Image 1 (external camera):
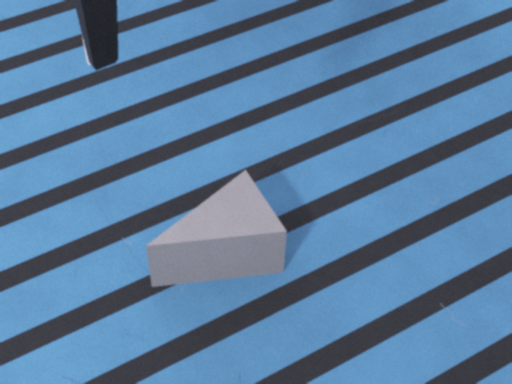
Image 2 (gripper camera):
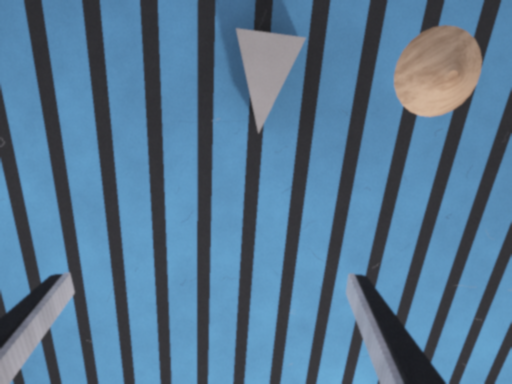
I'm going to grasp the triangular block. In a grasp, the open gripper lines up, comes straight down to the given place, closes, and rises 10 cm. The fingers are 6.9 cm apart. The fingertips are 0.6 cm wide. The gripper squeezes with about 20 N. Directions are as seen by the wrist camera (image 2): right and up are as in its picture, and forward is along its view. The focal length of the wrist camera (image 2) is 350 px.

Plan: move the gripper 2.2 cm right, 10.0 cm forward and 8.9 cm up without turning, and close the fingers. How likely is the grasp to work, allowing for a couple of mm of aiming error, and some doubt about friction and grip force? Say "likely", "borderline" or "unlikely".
likely

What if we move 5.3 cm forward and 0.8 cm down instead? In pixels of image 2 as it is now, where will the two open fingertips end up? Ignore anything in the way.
(142, 266) and (312, 267)

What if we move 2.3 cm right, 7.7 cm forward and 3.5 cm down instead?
(206, 314) and (351, 314)

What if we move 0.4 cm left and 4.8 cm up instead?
(56, 91) and (330, 94)

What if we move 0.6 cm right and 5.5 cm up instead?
(97, 65) and (371, 68)
